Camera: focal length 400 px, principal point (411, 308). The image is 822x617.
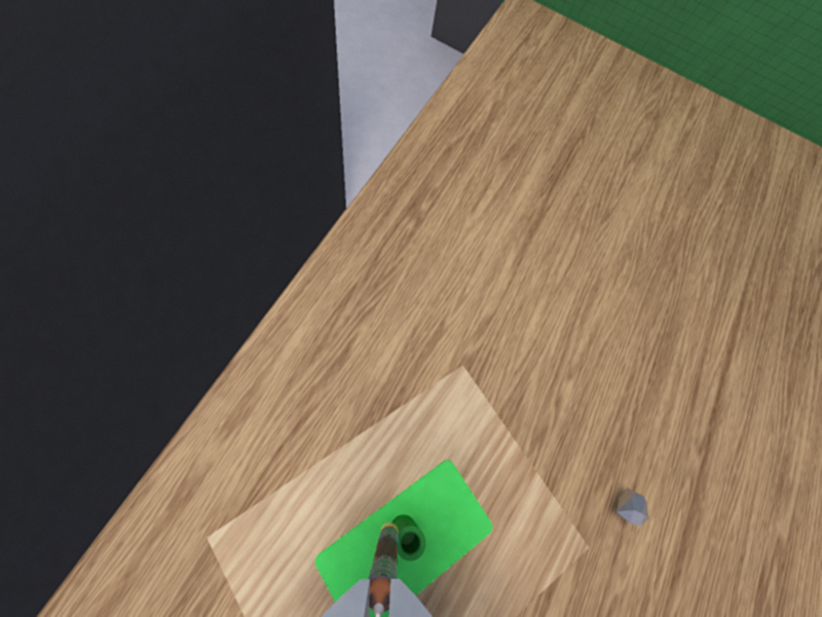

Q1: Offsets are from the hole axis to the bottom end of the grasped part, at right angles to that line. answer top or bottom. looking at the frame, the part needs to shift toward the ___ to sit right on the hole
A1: bottom

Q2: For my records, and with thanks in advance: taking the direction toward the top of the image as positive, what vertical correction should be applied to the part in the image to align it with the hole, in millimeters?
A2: -9 mm

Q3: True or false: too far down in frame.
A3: False

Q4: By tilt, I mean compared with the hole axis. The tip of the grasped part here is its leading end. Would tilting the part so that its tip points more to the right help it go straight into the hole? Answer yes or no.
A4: no

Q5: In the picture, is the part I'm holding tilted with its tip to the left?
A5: No

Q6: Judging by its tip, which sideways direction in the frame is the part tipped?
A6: Right

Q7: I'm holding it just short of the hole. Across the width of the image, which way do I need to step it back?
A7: To the right.
